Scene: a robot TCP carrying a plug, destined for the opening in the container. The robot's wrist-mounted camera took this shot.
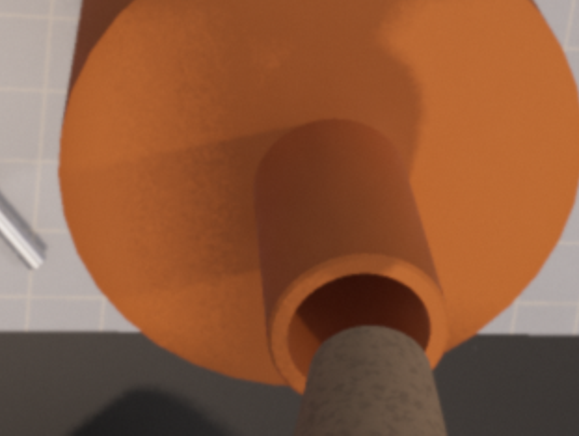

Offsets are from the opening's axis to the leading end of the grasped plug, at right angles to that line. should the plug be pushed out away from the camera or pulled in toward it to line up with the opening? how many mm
pushed out away from the camera, 6.7 mm
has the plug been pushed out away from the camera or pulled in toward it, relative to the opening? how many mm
pulled in toward the camera, 6.7 mm
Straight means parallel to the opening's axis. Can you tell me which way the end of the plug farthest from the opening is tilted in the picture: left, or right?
Left
